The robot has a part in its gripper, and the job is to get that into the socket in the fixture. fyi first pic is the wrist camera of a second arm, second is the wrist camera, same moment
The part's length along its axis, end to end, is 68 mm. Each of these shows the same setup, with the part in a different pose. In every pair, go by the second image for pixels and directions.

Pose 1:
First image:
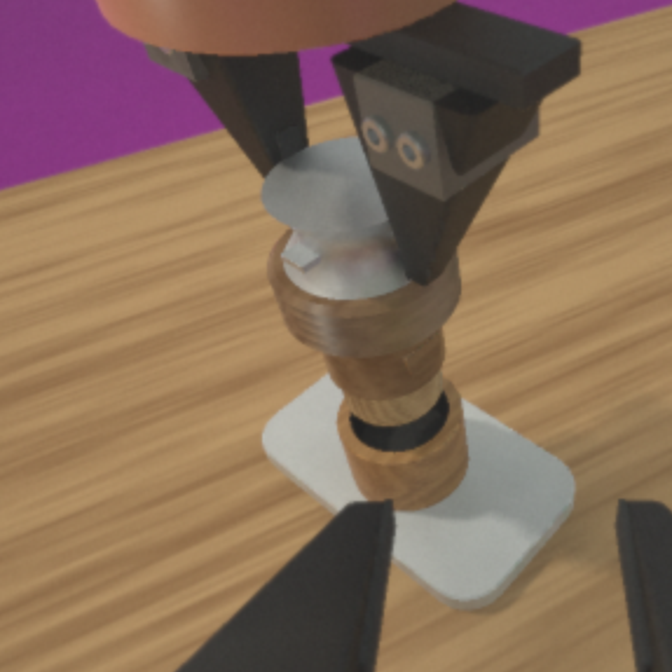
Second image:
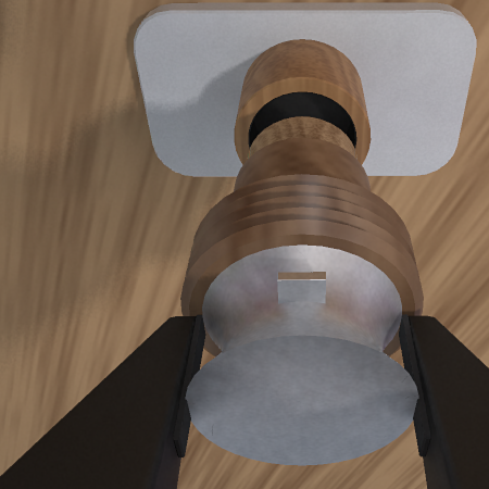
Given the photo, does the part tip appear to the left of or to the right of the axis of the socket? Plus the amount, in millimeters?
0 mm

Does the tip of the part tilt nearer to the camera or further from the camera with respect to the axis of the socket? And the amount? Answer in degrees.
0 deg

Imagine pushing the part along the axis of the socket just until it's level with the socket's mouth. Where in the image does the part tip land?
x=302, y=141

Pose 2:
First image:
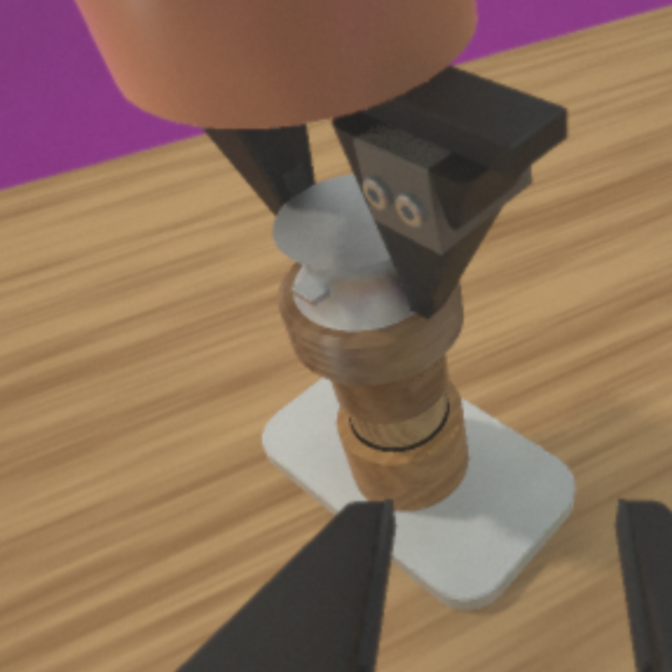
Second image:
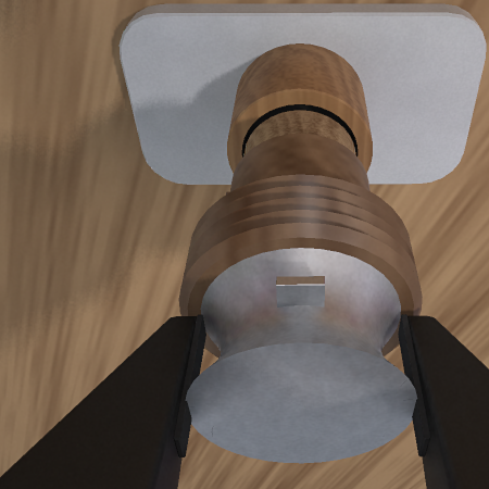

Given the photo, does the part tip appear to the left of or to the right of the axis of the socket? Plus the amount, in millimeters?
0 mm

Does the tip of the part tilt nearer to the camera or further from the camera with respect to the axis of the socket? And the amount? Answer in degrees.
0 deg

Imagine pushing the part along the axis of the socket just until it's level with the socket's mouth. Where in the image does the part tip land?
x=300, y=155

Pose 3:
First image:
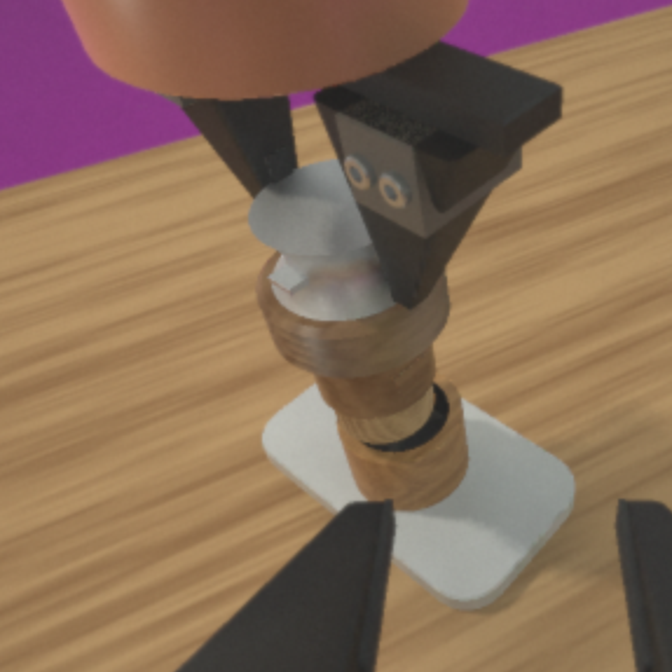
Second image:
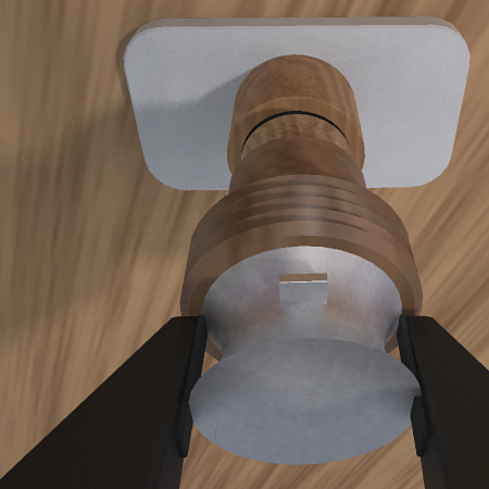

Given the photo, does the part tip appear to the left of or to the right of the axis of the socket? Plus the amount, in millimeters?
0 mm

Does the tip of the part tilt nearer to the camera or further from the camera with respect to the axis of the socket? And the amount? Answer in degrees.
0 deg

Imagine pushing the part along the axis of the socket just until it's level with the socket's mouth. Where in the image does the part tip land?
x=296, y=146

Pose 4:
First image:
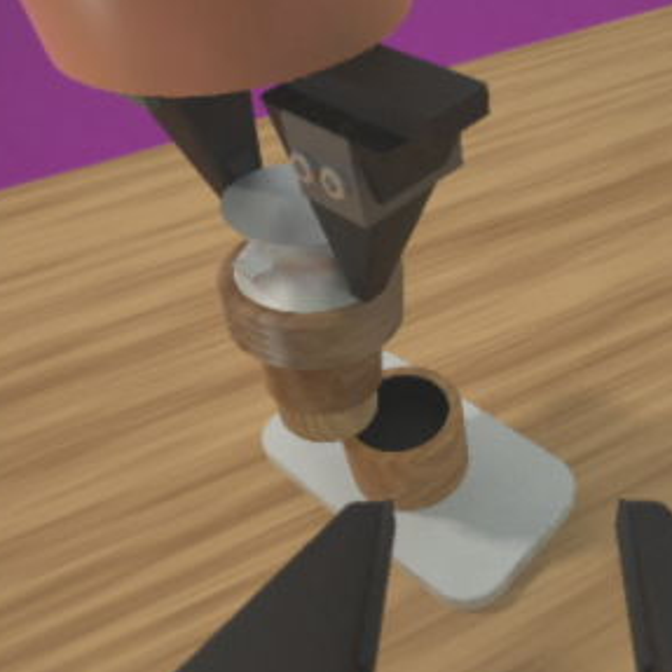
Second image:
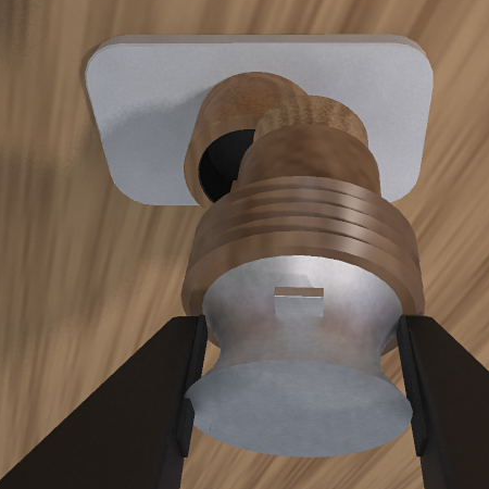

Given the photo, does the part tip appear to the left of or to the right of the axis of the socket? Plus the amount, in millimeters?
Right, 14 mm

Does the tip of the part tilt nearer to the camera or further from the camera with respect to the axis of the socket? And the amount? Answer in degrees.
Nearer, 8 deg

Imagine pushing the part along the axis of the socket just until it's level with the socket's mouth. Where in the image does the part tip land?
x=310, y=134

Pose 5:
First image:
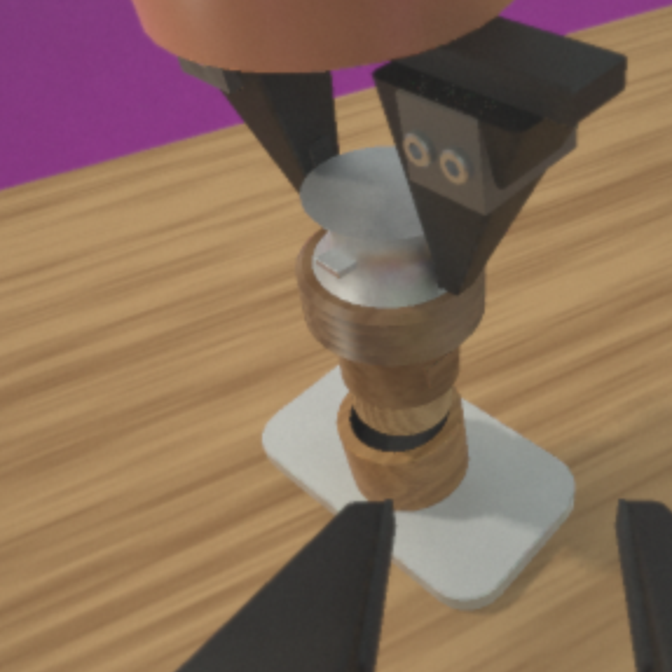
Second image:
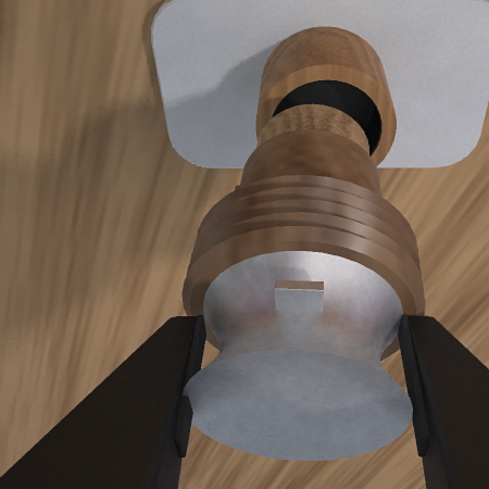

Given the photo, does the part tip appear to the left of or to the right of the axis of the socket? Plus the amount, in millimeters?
Left, 3 mm

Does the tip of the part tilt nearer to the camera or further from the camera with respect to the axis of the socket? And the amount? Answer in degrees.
Nearer, 4 deg

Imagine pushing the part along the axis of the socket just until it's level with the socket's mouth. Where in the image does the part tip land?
x=312, y=131

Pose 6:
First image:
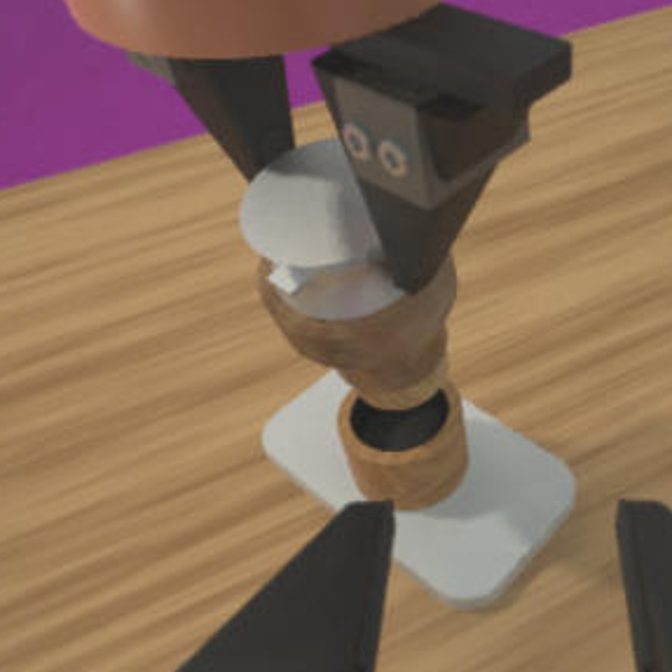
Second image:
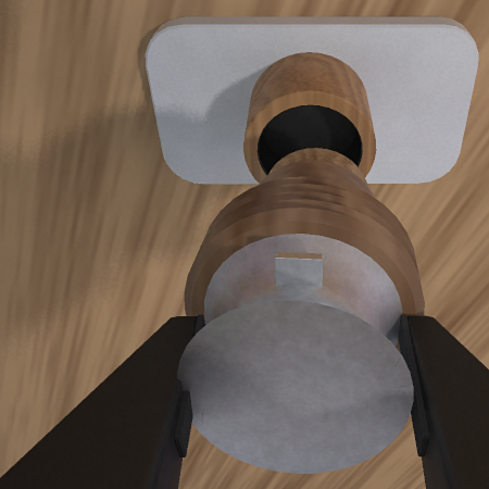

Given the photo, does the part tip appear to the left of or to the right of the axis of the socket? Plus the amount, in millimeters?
Right, 1 mm

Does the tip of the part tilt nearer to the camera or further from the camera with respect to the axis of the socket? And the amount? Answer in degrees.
Further, 11 deg

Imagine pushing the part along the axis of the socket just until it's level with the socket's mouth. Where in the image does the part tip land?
x=315, y=166
